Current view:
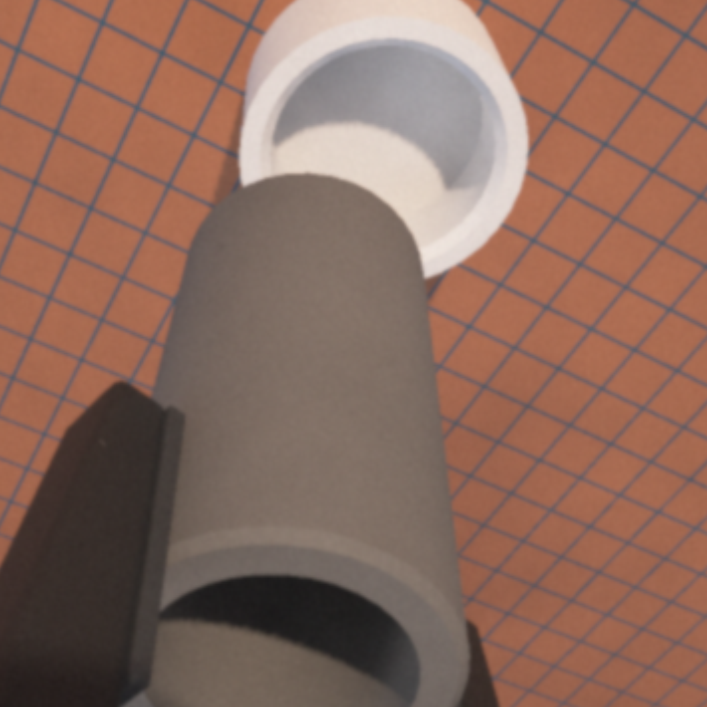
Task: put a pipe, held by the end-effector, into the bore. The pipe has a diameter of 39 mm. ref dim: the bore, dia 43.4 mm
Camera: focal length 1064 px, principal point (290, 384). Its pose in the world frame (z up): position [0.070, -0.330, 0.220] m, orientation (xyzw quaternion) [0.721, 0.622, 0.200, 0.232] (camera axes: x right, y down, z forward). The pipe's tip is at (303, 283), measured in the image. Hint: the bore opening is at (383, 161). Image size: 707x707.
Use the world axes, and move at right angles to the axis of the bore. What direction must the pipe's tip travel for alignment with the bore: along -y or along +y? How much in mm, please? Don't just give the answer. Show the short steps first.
Move right ≈ 15.9 mm, along [0.03, 1.00, 0.00]
Move farther from the camera ≈ -2.1 mm, along [1.00, -0.03, 0.00]
y: 15.9 × 1.0 + -2.1 × -0.03 = 16.0 mm
So: +y, 16.0 mm
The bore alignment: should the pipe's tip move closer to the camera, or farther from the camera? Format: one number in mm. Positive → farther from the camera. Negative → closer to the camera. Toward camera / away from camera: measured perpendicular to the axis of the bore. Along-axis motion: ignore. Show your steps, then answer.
Tip at (303, 283), bore at (383, 161)
Gap along the axis ≈ 39.3 mm
Pushed straight in, it lands at (301, 180)
Its miss has a component of 9.9 px farther from the camera
Scale that way ≈ 4.82 px/mm
Offset = 9.9 / 4.82 = 2.1 mm
So: -2.1
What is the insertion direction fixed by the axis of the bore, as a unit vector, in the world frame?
[0.00, 0.00, -1.00]
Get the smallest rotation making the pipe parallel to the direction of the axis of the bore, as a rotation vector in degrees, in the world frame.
[-2, 1, 0]
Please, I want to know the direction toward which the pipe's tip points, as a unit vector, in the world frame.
[0.01, 0.04, -1.00]
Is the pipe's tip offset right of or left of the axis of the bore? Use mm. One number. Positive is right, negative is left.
-15.9
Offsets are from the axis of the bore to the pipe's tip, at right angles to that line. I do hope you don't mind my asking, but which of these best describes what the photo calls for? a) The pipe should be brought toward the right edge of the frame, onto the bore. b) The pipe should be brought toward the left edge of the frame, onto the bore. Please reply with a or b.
a
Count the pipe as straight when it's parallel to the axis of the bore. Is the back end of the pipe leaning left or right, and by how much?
Left, 2°
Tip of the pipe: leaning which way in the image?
Right
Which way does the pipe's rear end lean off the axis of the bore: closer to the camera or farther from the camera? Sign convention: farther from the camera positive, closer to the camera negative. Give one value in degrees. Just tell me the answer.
-1
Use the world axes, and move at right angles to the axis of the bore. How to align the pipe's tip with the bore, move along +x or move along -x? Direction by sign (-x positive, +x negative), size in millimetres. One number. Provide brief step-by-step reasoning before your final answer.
Move right ≈ 15.9 mm, along [0.03, 1.00, 0.00]
Move farther from the camera ≈ -2.1 mm, along [1.00, -0.03, 0.00]
x: 15.9 × 0.03 + -2.1 × 1.0 = -1.6 mm
So: +1.6
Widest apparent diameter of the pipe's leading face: 238 px
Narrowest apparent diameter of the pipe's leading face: 207 px
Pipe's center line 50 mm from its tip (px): (290, 483)
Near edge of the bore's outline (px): (375, 50)
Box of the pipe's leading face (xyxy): [185, 173, 423, 380]
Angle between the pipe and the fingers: 3°
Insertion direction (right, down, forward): [0.00, -0.58, 0.81]
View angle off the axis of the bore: 24°
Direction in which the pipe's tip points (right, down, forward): [0.04, -0.58, 0.82]
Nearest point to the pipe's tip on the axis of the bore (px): (400, 262)
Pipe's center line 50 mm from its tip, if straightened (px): (307, 486)
